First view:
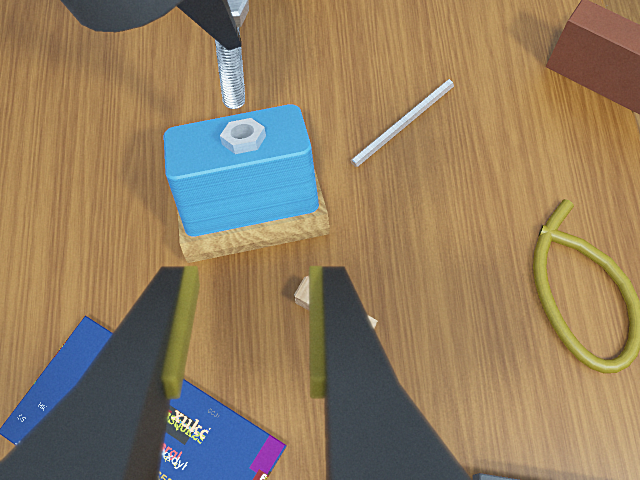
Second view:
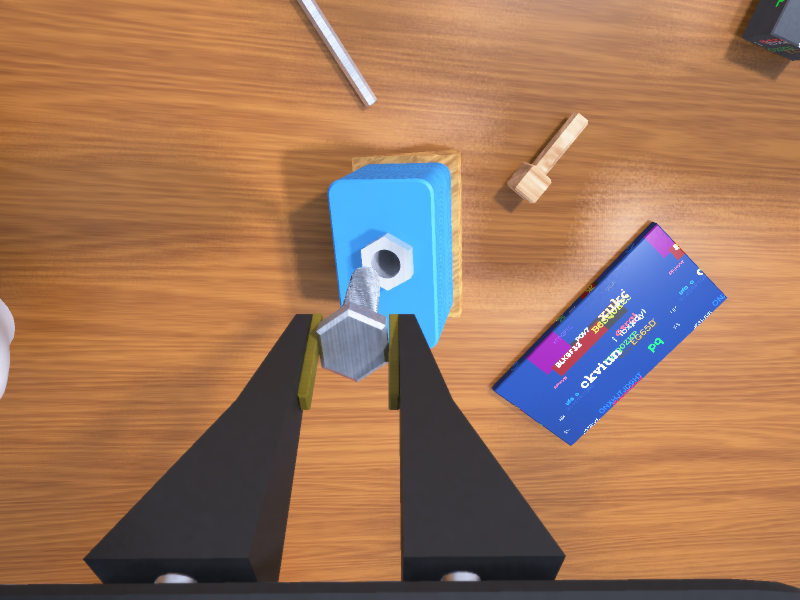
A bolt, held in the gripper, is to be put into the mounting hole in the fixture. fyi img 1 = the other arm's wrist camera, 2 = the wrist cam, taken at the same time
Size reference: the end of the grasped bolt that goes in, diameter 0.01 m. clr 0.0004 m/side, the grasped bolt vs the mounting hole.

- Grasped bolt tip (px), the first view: (234, 100)
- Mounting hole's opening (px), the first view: (242, 131)
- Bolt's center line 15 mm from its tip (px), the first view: (231, 76)
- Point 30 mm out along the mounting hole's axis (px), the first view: (229, 72)
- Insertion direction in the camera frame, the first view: [0.10, 0.68, 0.73]
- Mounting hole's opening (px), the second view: (385, 264)
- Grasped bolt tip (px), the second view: (365, 280)
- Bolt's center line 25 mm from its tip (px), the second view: (360, 305)
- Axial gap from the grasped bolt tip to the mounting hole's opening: 1.5 cm
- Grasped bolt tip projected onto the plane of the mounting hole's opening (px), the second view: (378, 265)
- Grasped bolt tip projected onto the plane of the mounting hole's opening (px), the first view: (240, 127)

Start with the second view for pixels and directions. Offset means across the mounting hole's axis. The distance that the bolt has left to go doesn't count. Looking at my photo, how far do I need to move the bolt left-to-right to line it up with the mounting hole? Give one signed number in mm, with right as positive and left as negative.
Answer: +3 mm

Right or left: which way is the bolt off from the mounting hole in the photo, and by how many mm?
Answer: Left, 3 mm

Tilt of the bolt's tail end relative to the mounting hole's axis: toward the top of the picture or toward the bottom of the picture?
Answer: Up

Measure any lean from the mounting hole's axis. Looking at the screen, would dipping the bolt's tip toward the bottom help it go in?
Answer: No

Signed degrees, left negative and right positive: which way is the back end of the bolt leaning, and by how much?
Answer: +15.2°

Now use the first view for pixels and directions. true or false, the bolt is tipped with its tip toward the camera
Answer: false

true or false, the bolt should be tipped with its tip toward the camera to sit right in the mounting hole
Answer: true
